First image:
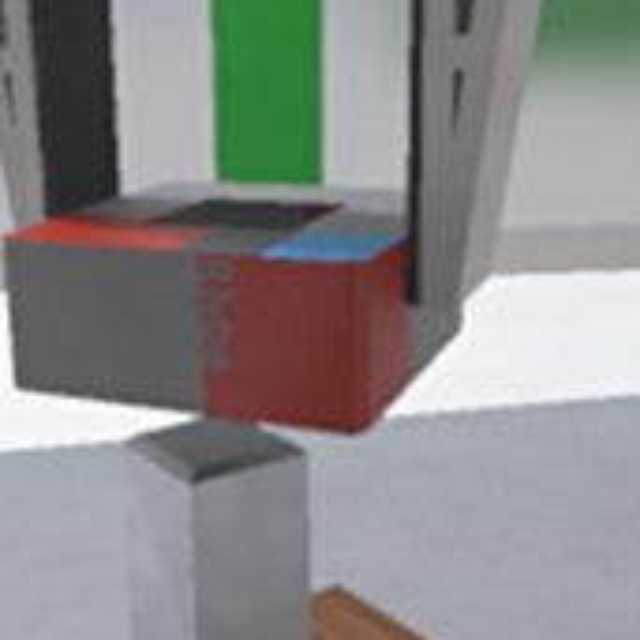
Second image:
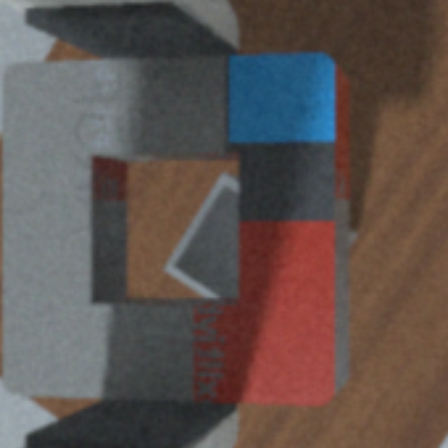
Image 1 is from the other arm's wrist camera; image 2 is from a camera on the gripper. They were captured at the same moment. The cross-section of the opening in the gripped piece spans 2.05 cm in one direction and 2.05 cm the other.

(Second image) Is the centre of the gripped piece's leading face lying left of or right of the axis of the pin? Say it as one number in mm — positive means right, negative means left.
-4.9
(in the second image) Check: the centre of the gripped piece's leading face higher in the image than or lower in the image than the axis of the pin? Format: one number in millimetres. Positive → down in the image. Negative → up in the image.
-3.6
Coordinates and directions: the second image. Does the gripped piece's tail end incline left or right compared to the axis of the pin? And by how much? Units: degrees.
0°
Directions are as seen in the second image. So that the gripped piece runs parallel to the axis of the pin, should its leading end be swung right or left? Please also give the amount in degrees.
0°
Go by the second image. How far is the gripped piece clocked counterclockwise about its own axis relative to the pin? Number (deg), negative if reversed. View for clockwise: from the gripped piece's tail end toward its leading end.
32
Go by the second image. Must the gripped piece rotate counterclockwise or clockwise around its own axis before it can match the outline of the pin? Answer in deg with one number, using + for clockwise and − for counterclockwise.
32
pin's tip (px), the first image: [212, 437]
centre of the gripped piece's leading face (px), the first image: [250, 358]
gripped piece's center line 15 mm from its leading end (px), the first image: [247, 246]
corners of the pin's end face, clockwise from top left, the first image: [134, 433], [228, 410], [293, 441], [193, 468]
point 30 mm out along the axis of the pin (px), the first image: [205, 212]
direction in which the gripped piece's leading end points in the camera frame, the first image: [0.04, 0.96, 0.28]
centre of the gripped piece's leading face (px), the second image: [194, 229]
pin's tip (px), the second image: [238, 252]
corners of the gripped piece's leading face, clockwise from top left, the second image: [47, 79], [349, 70], [349, 388], [47, 379]
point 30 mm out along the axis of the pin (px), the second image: [197, 256]
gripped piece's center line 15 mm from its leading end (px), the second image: [170, 229]
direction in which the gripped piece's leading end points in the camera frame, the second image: [0.24, 0.00, 0.97]
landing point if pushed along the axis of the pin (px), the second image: [208, 229]
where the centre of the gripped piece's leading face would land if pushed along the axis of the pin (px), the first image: [251, 428]
